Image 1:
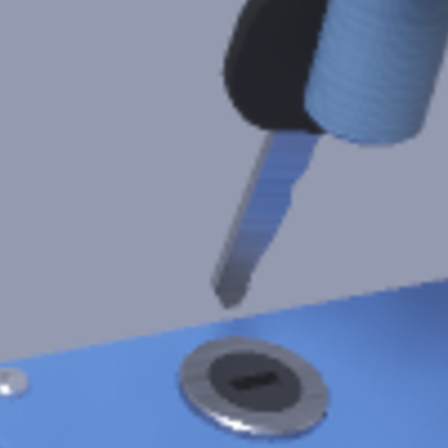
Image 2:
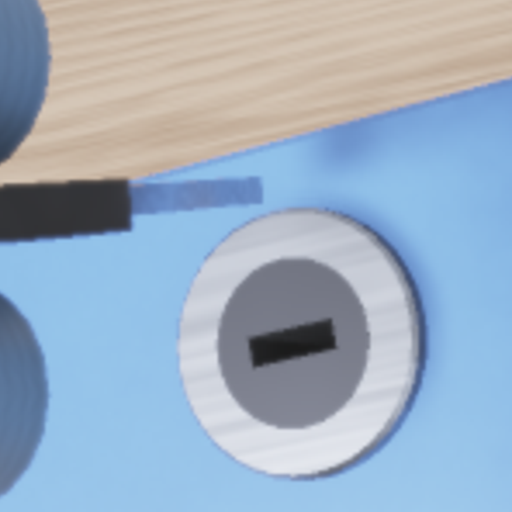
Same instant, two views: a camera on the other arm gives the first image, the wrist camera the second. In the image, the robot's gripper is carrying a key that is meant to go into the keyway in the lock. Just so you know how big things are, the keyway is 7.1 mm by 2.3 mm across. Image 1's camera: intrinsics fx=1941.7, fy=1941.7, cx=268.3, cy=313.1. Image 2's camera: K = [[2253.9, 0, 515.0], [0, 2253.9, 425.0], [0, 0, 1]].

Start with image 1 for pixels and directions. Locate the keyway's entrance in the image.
(255, 381)
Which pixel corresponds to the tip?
(228, 302)
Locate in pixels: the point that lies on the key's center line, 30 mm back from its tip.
(296, 130)
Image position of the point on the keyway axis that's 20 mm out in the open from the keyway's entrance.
(288, 256)
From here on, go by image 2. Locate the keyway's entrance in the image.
(292, 343)
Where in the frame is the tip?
(249, 190)
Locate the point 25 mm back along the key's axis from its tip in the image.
(62, 204)
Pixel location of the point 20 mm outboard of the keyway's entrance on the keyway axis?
(146, 327)
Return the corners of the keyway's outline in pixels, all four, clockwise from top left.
(248, 337), (332, 318), (337, 348), (253, 368)
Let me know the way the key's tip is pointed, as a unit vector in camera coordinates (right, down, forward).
[0.35, -0.13, 0.93]
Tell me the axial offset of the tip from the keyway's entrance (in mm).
5 mm
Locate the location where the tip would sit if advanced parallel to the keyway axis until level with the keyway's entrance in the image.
(282, 198)
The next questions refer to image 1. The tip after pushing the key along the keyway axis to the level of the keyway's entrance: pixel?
(221, 332)
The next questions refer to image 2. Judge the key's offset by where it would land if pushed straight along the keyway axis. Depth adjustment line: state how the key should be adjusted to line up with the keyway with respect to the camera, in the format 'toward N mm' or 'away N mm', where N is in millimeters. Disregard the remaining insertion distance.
toward 3 mm
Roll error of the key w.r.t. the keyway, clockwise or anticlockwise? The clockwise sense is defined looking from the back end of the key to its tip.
clockwise
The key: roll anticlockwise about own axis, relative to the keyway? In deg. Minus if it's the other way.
-11
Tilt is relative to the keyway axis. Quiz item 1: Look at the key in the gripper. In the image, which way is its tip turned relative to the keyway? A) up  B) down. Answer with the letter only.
A
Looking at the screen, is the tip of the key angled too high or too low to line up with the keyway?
Too high
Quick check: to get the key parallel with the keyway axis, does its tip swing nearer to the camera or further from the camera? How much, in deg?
nearer, 3 degrees
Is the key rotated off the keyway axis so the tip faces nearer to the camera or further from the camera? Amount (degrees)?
further, 3 degrees
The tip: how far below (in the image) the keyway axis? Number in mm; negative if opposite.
-10
